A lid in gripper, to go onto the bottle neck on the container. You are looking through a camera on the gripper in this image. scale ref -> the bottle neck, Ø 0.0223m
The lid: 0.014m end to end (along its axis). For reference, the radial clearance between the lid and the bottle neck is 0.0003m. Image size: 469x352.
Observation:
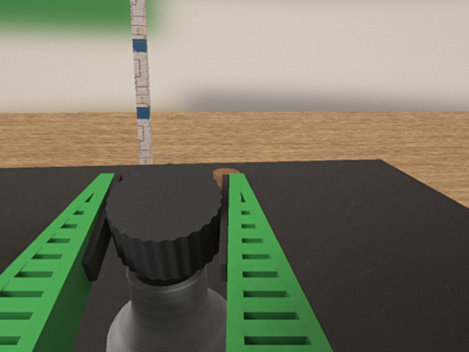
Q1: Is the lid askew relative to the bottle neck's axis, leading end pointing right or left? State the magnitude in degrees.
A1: 2° right
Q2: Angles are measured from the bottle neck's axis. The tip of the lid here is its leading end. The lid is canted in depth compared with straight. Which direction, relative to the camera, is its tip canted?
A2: Away from the camera
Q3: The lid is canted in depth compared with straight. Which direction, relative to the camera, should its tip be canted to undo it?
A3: Toward the camera
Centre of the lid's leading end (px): [170, 236]
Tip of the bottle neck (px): [166, 264]
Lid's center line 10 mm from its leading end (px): [166, 209]
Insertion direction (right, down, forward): [0.02, 0.91, 0.41]
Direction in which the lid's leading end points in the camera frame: [0.00, 0.78, 0.63]
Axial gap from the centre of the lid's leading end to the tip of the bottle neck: 9.6 mm
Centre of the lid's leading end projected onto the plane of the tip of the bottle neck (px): [173, 265]
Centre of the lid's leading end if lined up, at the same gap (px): [163, 235]
